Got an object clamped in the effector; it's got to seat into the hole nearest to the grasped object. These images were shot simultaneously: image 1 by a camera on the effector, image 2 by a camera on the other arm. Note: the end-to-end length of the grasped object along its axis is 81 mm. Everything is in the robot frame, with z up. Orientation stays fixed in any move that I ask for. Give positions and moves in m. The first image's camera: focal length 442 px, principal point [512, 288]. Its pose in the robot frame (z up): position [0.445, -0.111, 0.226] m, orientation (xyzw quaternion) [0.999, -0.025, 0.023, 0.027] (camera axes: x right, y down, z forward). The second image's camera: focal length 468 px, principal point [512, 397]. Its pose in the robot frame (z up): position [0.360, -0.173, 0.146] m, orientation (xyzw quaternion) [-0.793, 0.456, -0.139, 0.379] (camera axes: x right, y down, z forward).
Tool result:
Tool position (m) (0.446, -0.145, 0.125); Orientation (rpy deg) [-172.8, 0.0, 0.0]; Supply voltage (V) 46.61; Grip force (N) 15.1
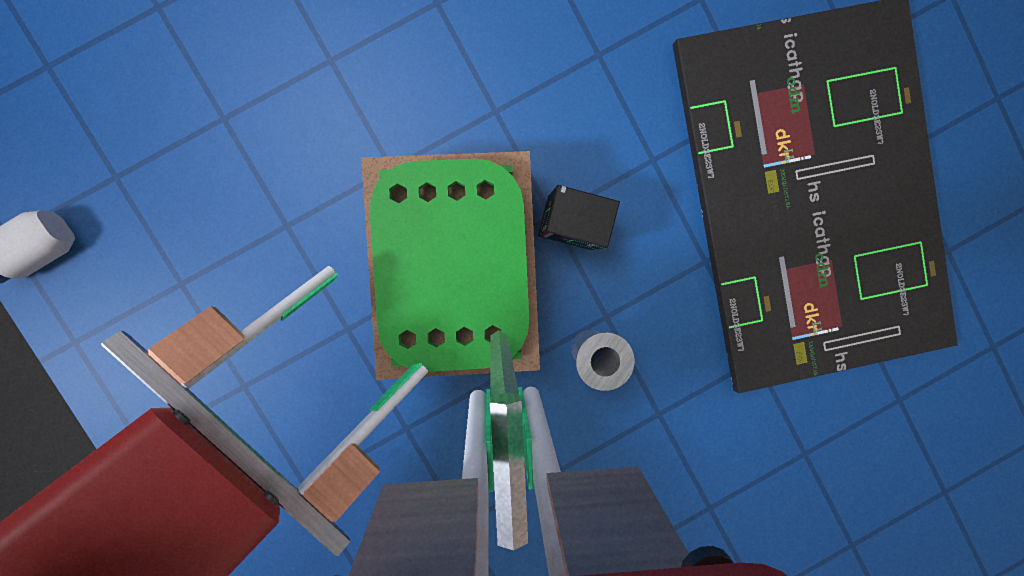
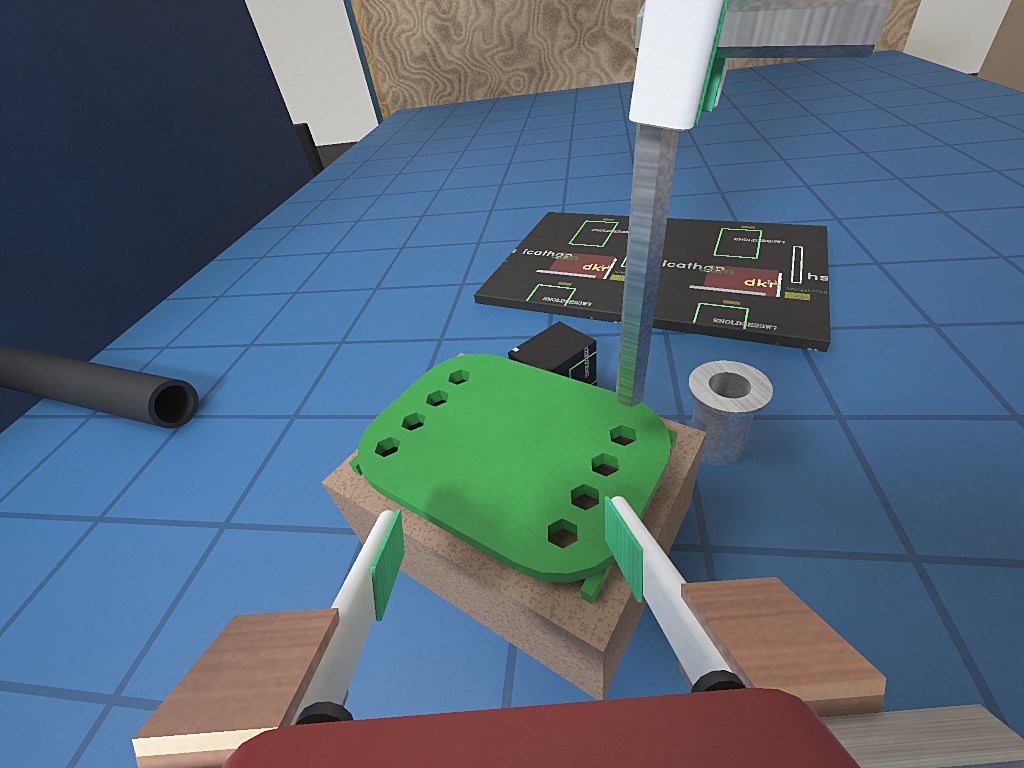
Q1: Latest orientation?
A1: [-172.8, 0.0, 0.0]
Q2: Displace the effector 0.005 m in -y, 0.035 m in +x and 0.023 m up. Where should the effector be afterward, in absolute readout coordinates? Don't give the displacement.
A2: (0.481, -0.150, 0.148)
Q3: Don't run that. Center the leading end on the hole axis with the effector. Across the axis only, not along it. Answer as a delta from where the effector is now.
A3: (-0.002, 0.000, 0.000)
